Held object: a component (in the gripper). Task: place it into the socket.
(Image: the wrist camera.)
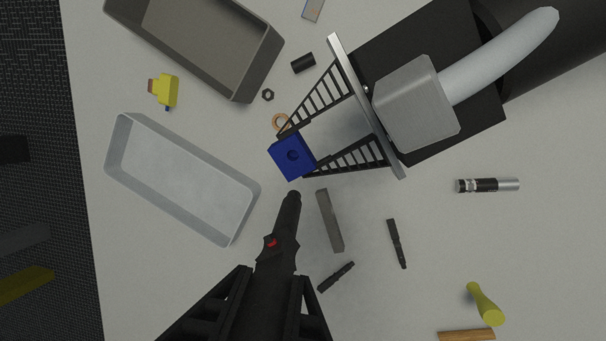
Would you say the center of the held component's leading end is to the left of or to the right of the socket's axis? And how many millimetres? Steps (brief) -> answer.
Tip at (294, 195), socket at (292, 155)
Gap along the axis ≈ 47.4 mm
Pushed straight in, it lands at (302, 163)
Its miss has a component of 11.9 px to the right
Scale that way ≈ 1.45 px/mm
Offset = 11.9 / 1.45 = 8.2 mm
Answer: Right, 8.2 mm
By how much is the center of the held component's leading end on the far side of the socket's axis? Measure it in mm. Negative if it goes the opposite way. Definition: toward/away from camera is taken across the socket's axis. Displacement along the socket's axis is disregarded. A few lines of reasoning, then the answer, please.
Tip at (294, 195), socket at (292, 155)
Gap along the axis ≈ 47.4 mm
Pushed straight in, it lands at (302, 163)
Its miss has a component of 4.5 px further from the camera
Scale that way ≈ 1.35 px/mm
Offset = 4.5 / 1.35 = 3.3 mm
Answer: 3.3
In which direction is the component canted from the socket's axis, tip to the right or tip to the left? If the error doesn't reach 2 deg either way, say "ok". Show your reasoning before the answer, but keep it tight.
Tip at (294, 195)
50 mm back along its center line: (275, 267)
If it were straight, that would be at (275, 267)
The difference has a component of 0.0 px to the left
At about 3.02 px/mm, that's 0.0 / 3.02 = 0.0 mm
Its tail end leans asin(0.0 / 50) = 0° that way
Answer: ok
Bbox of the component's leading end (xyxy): [287, 189, 301, 202]
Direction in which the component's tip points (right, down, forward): [0.09, -0.38, 0.92]
